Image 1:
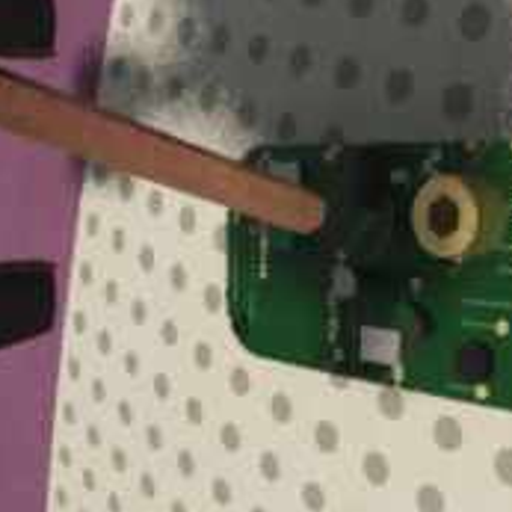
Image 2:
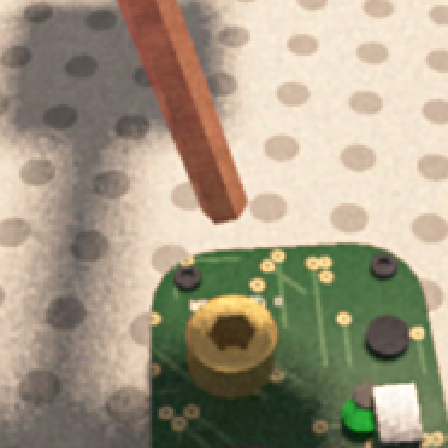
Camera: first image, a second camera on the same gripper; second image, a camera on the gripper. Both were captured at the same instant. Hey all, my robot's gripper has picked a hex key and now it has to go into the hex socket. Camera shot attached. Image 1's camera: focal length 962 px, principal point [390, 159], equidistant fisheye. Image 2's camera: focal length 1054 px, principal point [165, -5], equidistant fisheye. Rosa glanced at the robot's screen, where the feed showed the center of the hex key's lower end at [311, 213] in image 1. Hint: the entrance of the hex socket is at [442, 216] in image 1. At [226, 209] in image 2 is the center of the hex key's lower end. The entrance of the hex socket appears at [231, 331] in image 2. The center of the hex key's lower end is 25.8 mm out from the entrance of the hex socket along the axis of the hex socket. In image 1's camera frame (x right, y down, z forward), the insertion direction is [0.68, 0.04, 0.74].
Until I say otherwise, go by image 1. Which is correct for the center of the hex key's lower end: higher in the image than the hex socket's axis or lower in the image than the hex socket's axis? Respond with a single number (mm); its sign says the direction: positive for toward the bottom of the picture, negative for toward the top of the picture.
-1

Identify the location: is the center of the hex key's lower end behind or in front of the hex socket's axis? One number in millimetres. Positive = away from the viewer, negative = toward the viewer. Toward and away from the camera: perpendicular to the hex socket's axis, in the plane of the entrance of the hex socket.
0

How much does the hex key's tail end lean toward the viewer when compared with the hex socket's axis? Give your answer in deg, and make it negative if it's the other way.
+5

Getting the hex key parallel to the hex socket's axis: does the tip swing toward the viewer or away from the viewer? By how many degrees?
Toward, 5 deg

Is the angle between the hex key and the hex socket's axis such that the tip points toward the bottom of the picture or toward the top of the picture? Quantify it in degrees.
Down, 14 deg
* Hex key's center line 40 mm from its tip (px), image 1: [44, 114]
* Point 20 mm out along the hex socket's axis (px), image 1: [343, 217]
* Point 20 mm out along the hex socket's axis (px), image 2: [231, 241]
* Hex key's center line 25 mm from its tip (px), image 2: [163, 43]
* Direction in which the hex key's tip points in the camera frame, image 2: [0.29, 0.78, 0.55]
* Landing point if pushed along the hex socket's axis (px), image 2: [227, 329]
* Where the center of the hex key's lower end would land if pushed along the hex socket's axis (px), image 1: [443, 212]
